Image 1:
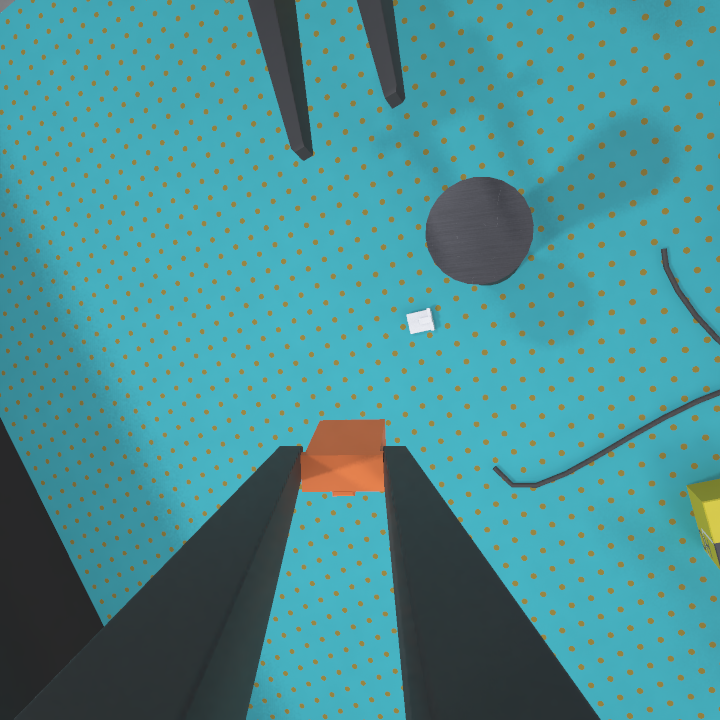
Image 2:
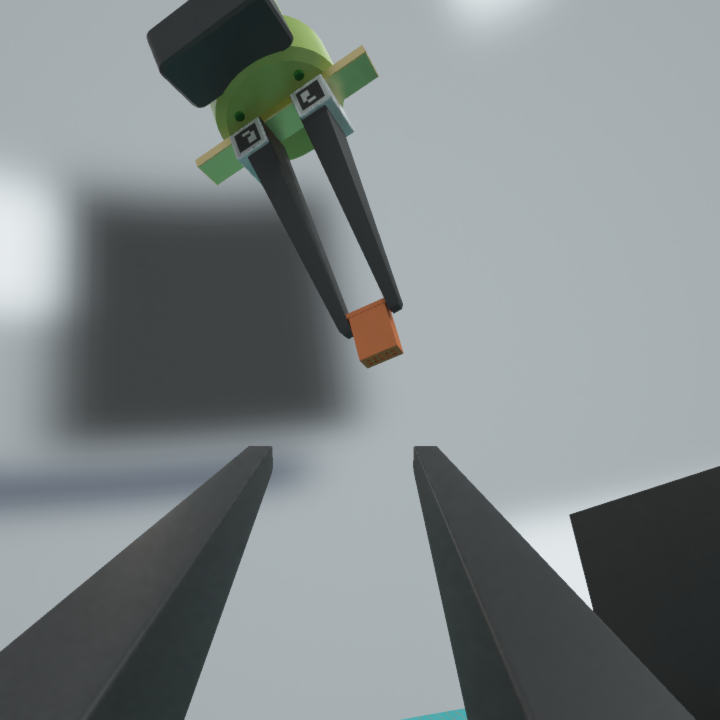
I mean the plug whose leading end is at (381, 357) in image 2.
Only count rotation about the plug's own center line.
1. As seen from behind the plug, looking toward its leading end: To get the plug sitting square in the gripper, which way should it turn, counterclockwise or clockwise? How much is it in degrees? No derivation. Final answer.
3 degrees clockwise
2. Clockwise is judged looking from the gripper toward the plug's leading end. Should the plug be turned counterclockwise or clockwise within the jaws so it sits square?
Clockwise
